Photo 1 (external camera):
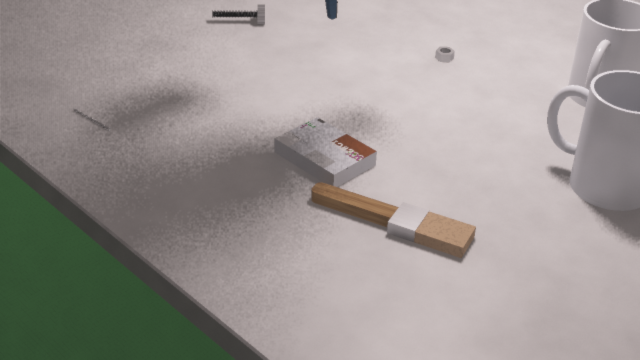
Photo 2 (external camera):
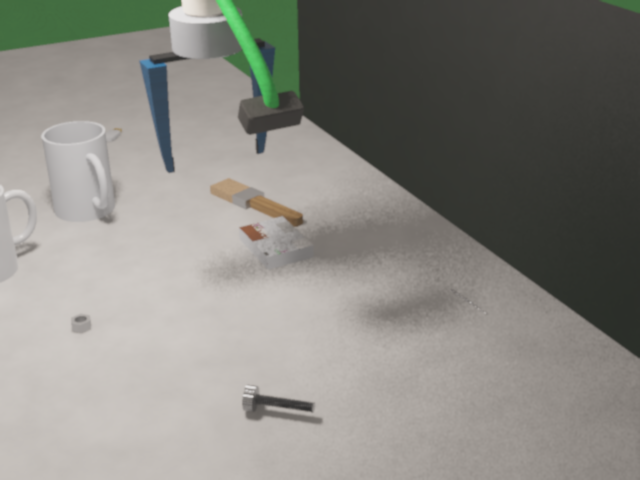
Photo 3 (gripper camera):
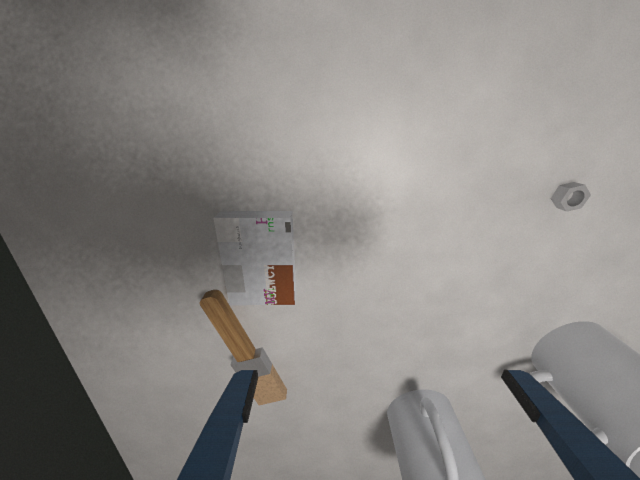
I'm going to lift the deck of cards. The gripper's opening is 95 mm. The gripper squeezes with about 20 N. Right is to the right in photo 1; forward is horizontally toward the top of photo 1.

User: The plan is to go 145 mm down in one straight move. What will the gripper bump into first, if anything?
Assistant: The deck of cards
